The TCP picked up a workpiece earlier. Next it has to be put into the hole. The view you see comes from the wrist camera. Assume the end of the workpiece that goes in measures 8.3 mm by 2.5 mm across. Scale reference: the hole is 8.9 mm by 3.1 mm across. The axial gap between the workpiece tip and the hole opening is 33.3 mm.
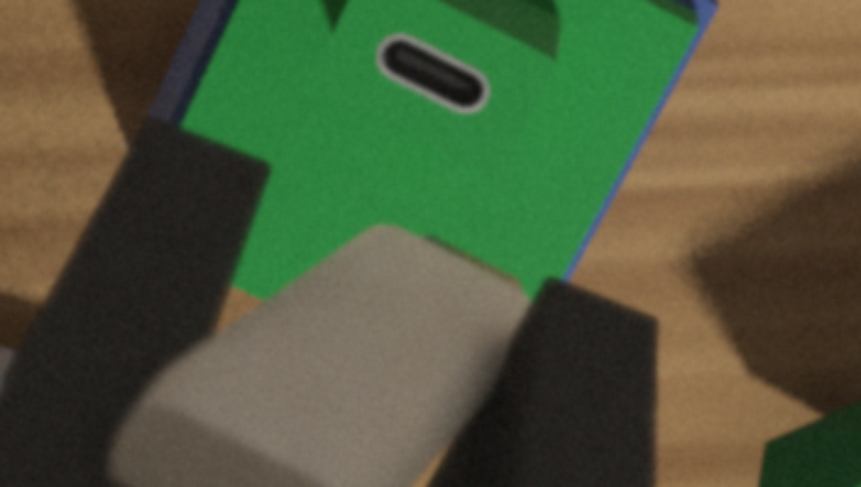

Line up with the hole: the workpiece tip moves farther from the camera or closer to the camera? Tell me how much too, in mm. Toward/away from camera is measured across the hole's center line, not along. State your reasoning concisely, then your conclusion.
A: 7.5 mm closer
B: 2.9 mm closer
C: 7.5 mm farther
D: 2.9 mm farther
Tip at (467, 271), hole at (433, 73)
Gap along the axis ≈ 33.3 mm
Pushed straight in, it lands at (500, 129)
Its miss has a component of 34.1 px farther from the camera
Scale that way ≈ 11.57 px/mm
Offset = 34.1 / 11.57 = 2.9 mm
So: B
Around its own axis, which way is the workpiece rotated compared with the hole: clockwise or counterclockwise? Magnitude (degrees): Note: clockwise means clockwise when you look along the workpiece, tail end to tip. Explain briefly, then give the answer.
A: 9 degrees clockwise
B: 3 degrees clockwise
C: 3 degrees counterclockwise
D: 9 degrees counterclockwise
Across its tip, its midline runs from (413, 243) to (520, 298)
Matched to the hole, that would run from (415, 241) to (519, 300)
So it's rolled about 3° counterclockwise
So: C
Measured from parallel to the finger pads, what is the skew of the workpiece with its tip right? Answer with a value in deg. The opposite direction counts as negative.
16
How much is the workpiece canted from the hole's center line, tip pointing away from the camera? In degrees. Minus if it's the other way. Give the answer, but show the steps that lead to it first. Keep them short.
Tip at (467, 271)
30 mm back along its center line: (333, 394)
If it were straight, that would be at (422, 465)
The difference has a component of 39.8 px closer to the camera
At about 16.62 px/mm, that's 39.8 / 16.62 = 2.4 mm
Its tail end leans asin(2.4 / 30) = 5° that way, so its tip points farther from the camera
So: 5
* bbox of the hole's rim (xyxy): [382, 40, 483, 107]
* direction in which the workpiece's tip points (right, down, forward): [0.11, -0.23, 0.97]
